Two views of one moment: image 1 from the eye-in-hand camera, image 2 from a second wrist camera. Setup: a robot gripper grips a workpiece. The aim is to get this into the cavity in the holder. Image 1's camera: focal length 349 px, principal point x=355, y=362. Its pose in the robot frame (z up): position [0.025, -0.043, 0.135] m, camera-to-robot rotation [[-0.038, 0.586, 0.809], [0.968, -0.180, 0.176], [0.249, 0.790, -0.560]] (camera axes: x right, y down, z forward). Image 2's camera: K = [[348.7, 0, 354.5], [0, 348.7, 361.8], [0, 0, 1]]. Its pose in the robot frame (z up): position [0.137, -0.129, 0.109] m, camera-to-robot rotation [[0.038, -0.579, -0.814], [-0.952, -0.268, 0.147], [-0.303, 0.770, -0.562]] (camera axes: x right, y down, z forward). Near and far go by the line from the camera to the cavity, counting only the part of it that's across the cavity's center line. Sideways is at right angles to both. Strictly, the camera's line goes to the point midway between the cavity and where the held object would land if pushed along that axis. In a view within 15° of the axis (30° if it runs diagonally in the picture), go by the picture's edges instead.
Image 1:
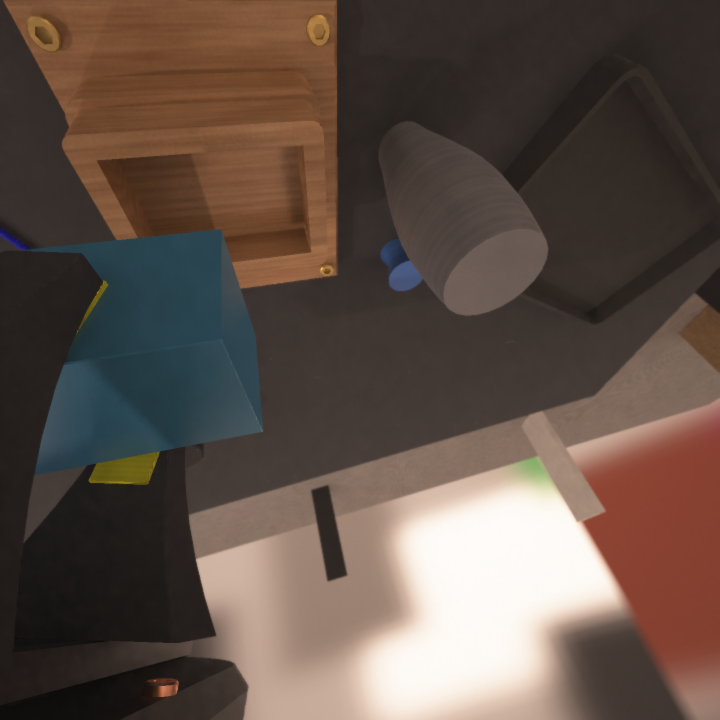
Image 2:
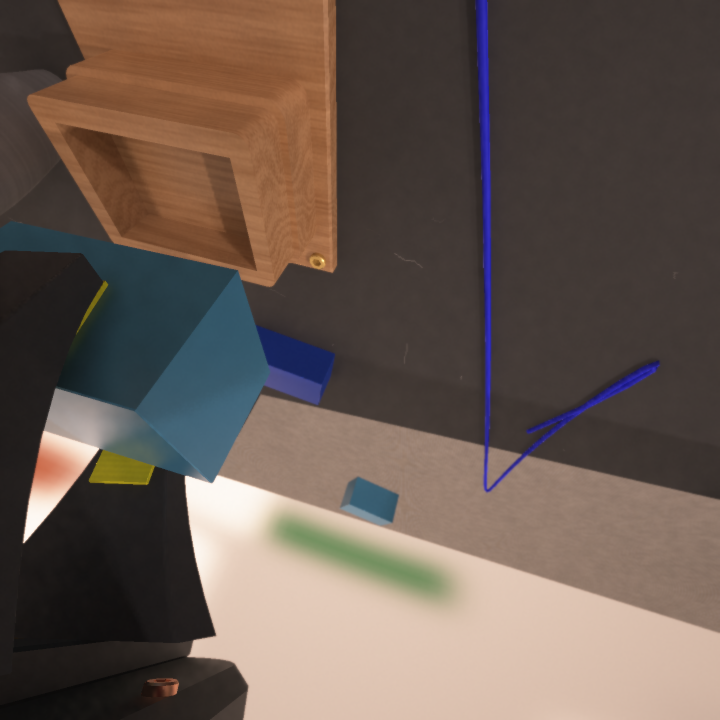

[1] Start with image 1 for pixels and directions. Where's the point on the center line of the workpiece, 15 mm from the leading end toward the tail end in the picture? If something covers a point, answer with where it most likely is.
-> x=119, y=359
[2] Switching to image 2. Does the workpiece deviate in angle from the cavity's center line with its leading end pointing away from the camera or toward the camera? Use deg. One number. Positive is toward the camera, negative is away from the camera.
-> -1
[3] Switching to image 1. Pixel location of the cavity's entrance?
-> x=223, y=214
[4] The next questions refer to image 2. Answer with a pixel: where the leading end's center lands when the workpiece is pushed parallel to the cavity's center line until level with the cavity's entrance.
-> x=233, y=222
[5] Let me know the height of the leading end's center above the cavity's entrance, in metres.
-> 0.0331
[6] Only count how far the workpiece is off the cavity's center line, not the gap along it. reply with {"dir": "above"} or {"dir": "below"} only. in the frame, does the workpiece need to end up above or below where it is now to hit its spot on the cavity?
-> {"dir": "above"}
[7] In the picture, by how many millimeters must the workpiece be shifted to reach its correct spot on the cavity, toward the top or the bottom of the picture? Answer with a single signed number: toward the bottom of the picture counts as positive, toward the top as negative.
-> -13.9 mm
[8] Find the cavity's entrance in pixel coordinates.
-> x=166, y=204
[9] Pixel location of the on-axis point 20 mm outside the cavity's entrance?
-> x=116, y=246
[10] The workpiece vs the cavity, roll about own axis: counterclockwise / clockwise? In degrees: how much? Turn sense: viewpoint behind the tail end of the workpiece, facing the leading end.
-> 1° counterclockwise
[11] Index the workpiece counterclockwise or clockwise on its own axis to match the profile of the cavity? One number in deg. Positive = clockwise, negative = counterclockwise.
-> 1
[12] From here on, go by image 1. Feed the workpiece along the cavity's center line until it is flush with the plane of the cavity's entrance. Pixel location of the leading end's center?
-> x=144, y=219
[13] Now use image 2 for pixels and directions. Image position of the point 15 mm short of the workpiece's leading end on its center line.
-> x=111, y=358
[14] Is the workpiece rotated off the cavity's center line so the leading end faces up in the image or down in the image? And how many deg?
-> 1° up
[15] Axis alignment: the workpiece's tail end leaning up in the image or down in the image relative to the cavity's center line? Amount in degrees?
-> 1° down
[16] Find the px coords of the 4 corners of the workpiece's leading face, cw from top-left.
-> x=12, y=220, x=238, y=269, x=270, y=371, x=104, y=328
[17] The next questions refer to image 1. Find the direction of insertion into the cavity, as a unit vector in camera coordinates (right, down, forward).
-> [-0.25, -0.79, 0.56]
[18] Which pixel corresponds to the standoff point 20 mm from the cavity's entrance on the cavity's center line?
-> x=225, y=258
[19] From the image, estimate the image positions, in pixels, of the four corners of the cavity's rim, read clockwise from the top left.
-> x=96, y=160, x=303, y=145, x=311, y=252, x=156, y=272
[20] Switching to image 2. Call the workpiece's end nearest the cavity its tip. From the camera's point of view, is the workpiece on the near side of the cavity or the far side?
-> The near side.
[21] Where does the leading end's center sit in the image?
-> x=157, y=305
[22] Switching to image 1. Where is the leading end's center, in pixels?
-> x=130, y=305
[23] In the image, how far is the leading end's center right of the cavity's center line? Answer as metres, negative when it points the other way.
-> -0.0194
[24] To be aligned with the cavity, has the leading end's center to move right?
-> Yes
